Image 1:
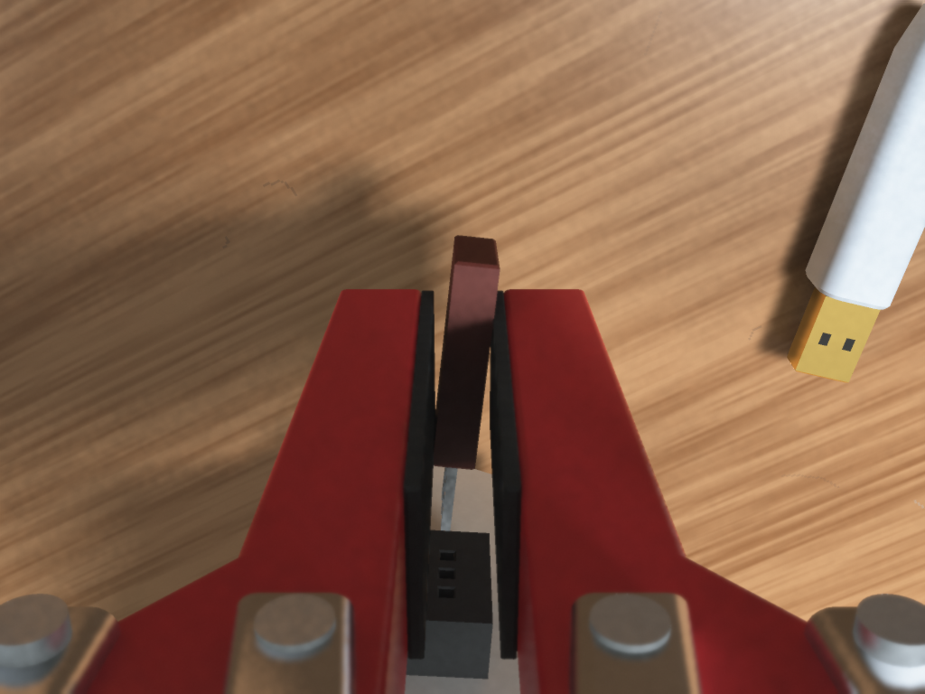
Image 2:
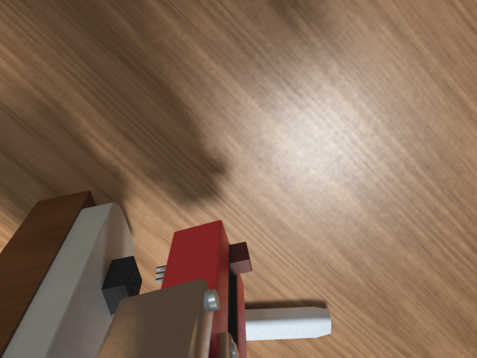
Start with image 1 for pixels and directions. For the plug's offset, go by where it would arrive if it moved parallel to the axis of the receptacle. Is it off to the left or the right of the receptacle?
left

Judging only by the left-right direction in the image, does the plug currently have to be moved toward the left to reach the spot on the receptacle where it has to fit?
No

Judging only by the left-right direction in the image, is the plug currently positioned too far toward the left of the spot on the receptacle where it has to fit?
Yes

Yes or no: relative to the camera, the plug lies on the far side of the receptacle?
Yes

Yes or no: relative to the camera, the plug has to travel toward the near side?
Yes

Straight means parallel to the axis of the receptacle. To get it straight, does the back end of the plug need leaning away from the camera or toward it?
Toward the camera

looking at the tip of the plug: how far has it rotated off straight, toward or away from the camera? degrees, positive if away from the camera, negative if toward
-4.9°

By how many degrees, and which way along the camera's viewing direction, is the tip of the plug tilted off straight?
4.9° toward the camera

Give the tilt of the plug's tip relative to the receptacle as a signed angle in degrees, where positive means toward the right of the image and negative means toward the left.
-2.6°

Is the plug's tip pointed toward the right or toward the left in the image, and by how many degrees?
Toward the left, 2.6°
